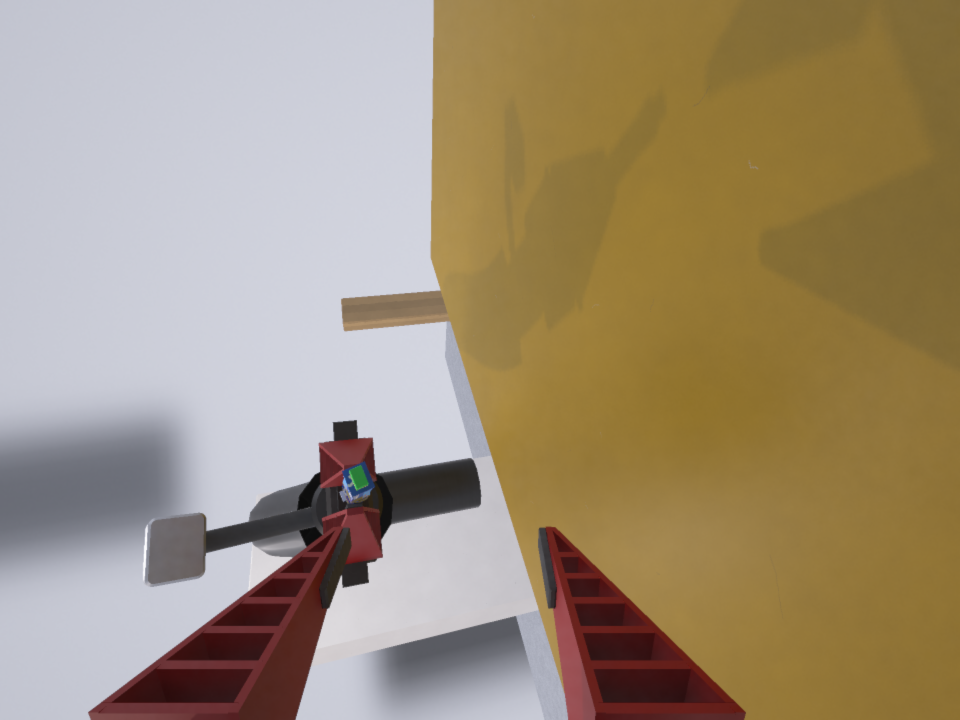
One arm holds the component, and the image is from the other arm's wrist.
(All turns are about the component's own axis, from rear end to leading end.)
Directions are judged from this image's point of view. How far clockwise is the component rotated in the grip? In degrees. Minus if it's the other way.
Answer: -17

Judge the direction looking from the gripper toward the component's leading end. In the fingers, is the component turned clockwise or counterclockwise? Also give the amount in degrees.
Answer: Clockwise, 17°

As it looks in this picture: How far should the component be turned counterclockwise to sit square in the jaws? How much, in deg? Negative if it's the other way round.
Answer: -17
